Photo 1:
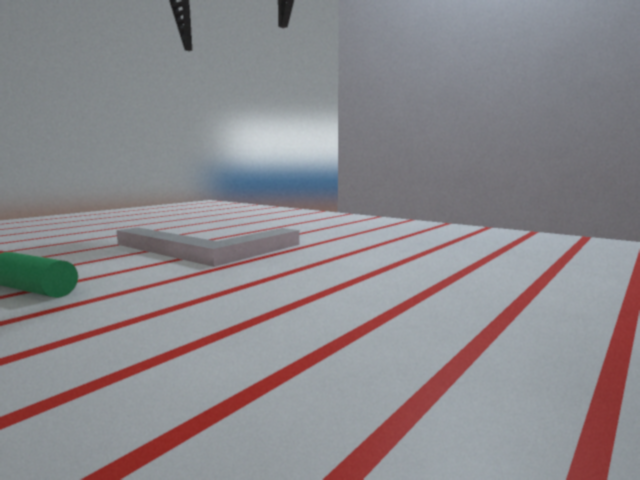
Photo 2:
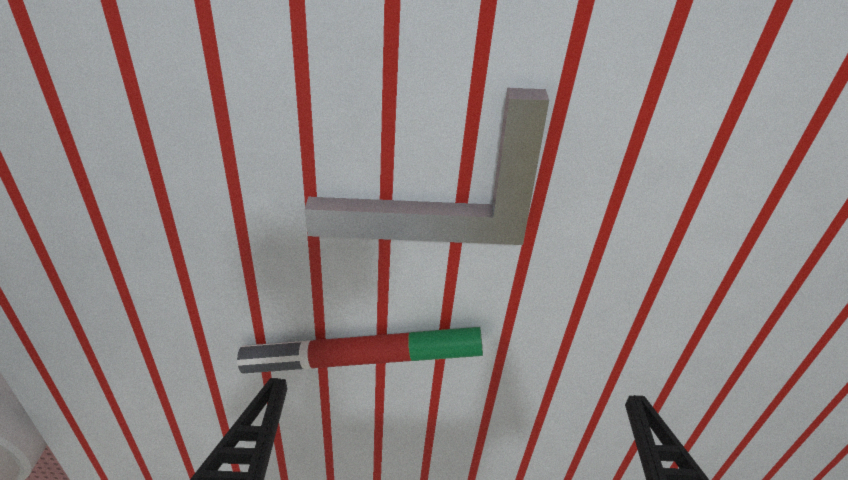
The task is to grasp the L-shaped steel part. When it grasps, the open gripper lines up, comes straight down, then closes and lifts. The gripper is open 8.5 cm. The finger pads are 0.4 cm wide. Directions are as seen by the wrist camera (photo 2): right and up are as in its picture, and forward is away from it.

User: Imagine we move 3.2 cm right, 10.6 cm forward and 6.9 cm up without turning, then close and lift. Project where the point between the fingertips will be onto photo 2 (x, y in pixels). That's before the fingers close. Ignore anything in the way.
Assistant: (517, 169)

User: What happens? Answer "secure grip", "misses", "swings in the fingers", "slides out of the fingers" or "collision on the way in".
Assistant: secure grip
